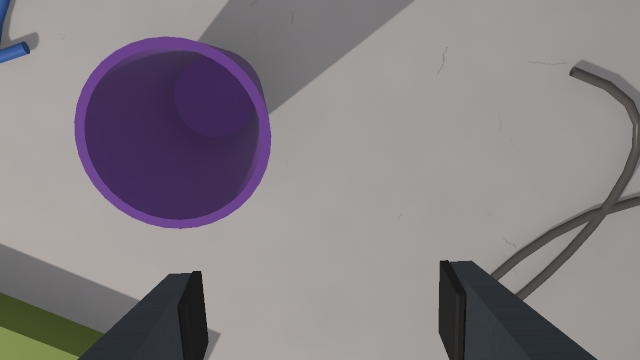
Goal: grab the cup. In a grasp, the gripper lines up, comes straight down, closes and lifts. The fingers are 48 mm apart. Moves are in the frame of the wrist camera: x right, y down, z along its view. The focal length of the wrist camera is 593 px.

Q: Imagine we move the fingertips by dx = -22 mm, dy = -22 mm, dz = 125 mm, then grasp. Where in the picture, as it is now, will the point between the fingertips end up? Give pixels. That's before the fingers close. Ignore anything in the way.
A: (268, 186)

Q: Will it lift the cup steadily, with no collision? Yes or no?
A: No

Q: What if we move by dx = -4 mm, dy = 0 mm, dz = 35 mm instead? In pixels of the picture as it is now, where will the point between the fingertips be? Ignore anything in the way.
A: (305, 274)
